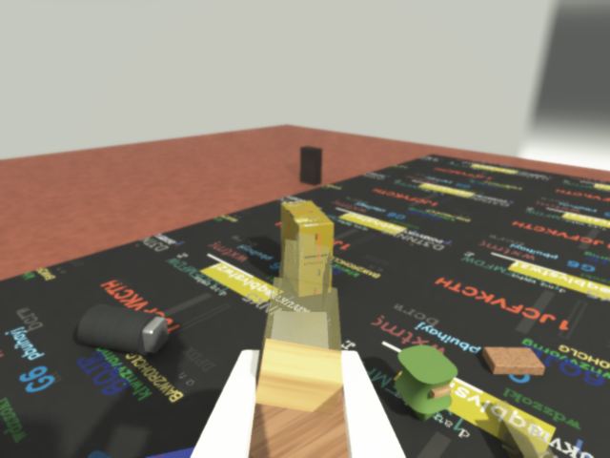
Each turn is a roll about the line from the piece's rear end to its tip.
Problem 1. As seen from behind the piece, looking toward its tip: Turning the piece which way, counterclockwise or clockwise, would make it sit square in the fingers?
Counterclockwise
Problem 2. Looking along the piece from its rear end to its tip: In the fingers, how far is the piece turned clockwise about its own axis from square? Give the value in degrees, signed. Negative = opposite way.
11
